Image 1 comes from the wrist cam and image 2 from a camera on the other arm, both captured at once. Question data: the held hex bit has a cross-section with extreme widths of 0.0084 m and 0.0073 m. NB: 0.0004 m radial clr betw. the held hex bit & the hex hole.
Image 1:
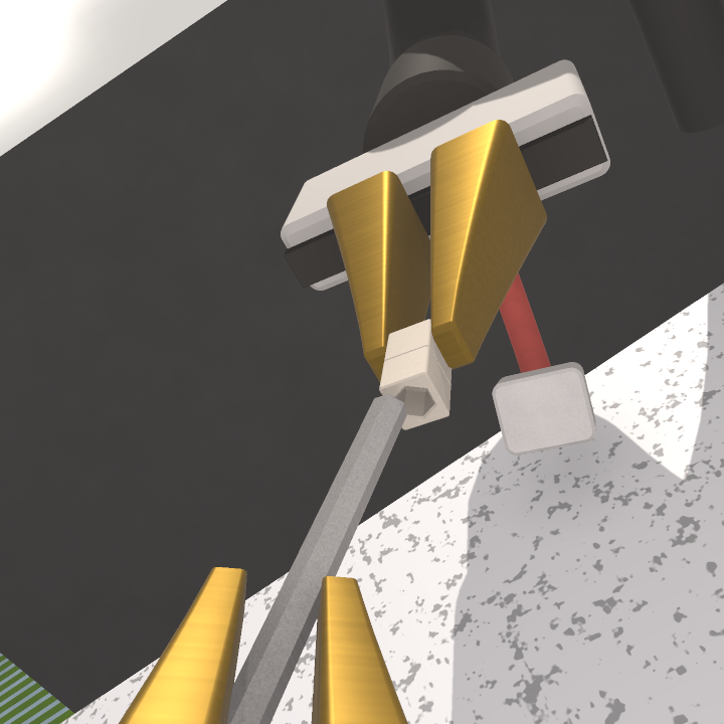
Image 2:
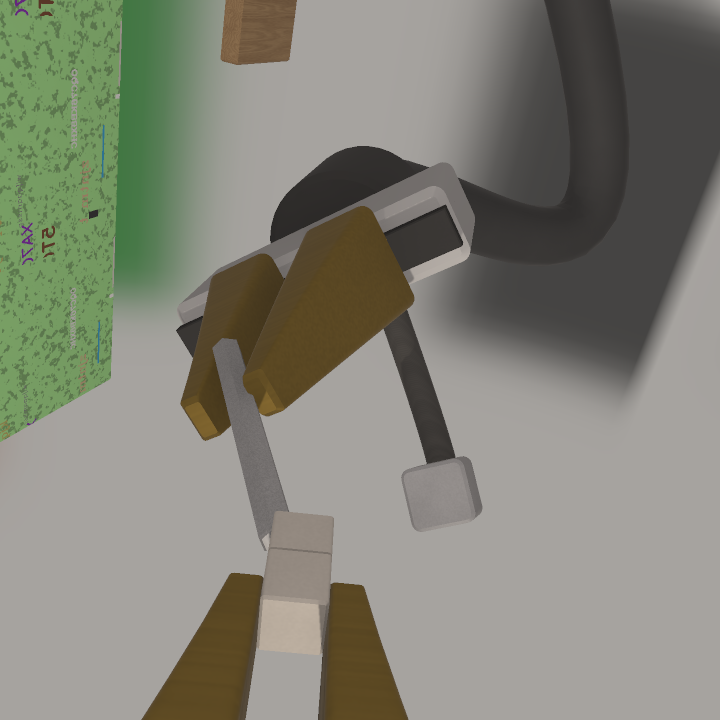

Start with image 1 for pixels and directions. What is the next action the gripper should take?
Tilt the held hex bit's tail end 13 degrees right and 12 degrees closer to the camera, pivoting on its tip. Twist it 21 degrees counterclockwise, as seen from its tail end. Shift the held hex bit 5 mm right and 1 mm closer to the camera. Then slide it straight in.
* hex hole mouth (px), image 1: (414, 402)
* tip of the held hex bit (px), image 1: (391, 405)
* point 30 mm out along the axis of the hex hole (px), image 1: (404, 494)
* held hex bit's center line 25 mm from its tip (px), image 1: (351, 489)
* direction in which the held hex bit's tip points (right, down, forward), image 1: [0.35, -0.67, 0.66]
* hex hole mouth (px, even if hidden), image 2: (301, 538)
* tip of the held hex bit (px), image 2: (278, 539)
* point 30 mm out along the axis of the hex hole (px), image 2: (311, 454)
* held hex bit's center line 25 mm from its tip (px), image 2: (258, 464)
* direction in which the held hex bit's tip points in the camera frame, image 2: [0.28, 0.52, -0.81]
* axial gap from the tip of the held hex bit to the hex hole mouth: 1 mm
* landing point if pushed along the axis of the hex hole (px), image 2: (278, 543)
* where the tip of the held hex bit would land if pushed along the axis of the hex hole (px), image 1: (391, 402)
